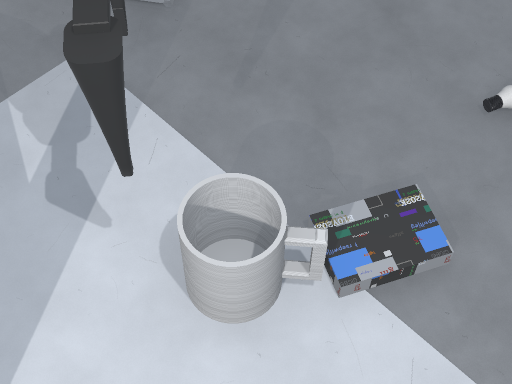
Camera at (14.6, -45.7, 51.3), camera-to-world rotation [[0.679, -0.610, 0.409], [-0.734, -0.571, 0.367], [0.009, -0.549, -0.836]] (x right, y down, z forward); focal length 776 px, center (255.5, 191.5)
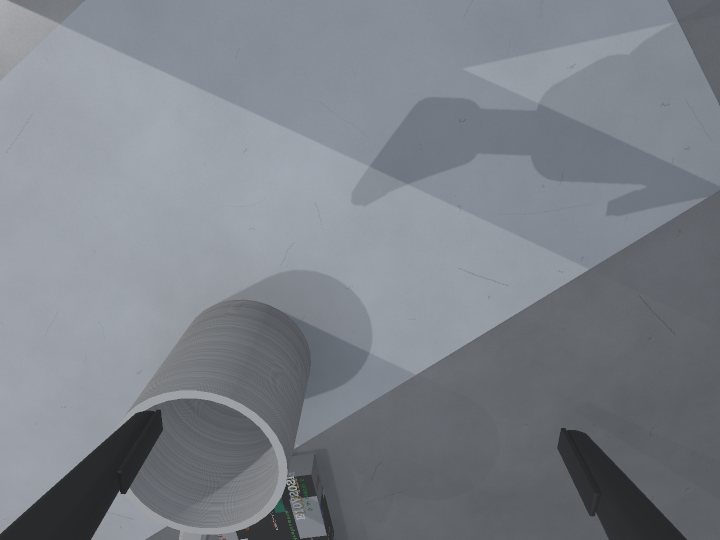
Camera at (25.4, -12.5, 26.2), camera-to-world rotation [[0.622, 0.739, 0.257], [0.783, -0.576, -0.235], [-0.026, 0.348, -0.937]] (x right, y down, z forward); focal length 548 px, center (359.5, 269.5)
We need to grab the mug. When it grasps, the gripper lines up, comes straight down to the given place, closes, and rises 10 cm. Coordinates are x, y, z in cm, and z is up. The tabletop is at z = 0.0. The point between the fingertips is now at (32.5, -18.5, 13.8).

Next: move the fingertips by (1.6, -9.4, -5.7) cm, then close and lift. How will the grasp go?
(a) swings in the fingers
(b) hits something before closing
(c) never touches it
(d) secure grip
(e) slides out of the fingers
d
